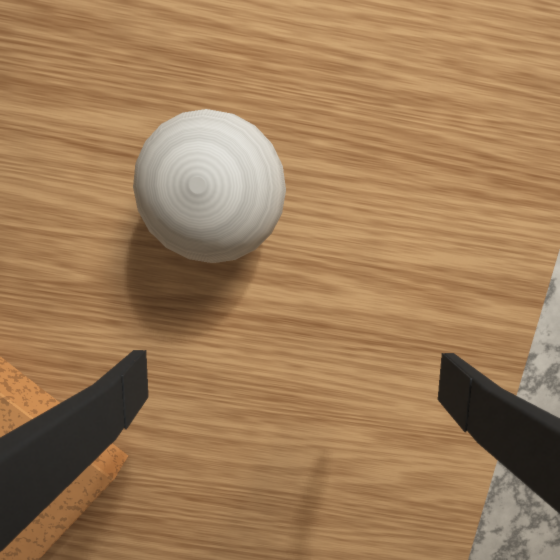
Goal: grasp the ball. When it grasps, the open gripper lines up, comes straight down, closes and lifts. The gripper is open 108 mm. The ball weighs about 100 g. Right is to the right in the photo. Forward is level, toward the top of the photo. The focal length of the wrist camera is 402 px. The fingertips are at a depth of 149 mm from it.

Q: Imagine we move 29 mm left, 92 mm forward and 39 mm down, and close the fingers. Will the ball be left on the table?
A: Yes.
